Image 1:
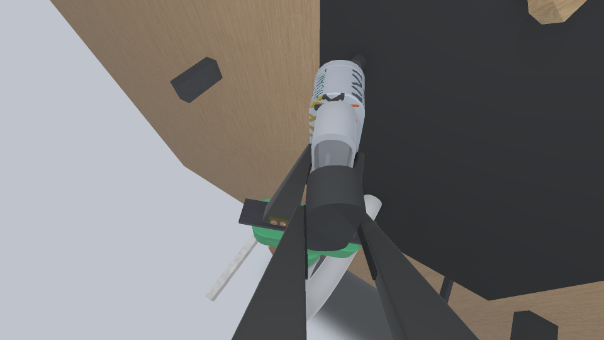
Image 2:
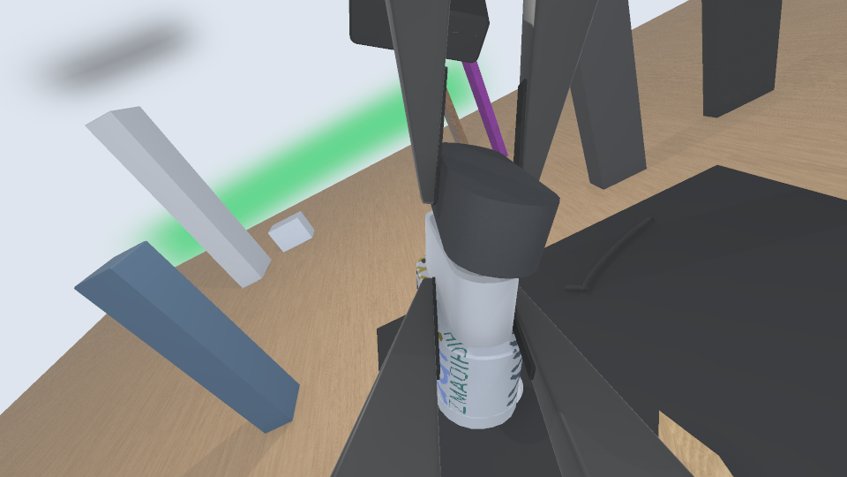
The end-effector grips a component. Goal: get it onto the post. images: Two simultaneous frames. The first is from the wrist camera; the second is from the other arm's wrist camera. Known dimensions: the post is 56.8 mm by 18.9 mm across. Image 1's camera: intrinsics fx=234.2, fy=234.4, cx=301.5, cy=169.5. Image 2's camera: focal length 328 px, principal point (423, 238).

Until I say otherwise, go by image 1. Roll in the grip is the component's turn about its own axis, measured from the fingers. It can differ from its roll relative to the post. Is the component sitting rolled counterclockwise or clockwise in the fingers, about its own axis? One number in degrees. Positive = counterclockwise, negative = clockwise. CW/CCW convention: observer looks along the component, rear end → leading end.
0

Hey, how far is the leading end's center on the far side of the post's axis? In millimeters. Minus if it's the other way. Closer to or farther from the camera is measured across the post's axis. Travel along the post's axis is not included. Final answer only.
8.7

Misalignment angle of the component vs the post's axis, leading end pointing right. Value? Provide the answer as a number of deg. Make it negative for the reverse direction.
-8

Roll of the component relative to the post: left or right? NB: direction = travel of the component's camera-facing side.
Right

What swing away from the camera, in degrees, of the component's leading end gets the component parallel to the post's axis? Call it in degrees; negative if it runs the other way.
3

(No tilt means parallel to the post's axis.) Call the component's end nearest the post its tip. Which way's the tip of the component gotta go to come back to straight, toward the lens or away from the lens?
Away
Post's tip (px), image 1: (331, 175)
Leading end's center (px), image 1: (328, 200)
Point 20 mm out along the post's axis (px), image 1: (328, 212)
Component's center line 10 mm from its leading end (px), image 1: (329, 219)
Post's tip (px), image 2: (464, 236)
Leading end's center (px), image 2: (472, 221)
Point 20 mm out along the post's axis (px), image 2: (467, 176)
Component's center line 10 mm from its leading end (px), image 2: (479, 188)
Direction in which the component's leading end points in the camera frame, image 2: [-0.13, 0.89, 0.44]
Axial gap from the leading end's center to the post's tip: 8.9 mm
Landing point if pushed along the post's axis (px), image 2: (470, 248)
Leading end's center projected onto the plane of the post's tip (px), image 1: (329, 185)

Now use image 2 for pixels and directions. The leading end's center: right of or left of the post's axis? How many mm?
Right, 2.1 mm

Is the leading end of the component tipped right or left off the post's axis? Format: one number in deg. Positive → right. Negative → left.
-8

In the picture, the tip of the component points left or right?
left
